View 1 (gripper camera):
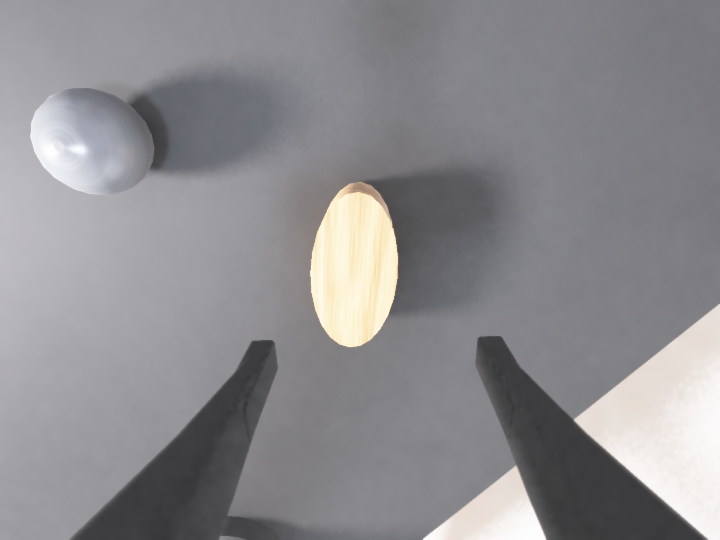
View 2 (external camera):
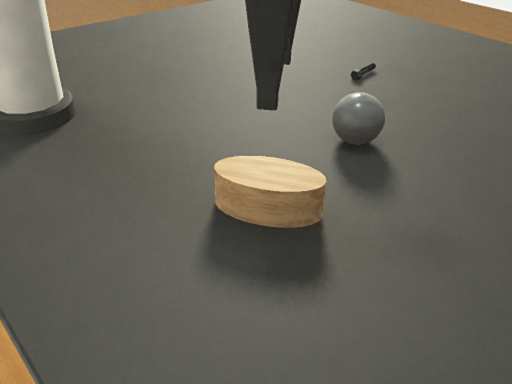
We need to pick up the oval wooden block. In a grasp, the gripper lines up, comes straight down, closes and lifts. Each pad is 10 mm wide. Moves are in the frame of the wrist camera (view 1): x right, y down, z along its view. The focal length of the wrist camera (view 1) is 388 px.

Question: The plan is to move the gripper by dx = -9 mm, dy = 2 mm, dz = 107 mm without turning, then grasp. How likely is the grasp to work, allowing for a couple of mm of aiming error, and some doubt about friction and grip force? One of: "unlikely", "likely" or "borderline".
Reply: borderline

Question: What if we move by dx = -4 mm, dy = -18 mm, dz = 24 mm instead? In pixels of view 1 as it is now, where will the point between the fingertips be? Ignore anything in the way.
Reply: (362, 296)

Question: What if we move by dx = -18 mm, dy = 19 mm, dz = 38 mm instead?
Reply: (331, 377)

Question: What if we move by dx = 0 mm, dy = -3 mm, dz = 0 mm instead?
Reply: (375, 343)

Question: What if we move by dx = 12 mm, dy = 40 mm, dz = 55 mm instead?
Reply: (396, 409)

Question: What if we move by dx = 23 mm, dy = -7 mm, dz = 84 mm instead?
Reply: (410, 309)

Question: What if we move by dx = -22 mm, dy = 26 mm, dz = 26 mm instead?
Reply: (320, 401)

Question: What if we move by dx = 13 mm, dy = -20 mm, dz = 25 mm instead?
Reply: (404, 292)

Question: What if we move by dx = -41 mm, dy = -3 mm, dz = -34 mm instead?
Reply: (224, 370)
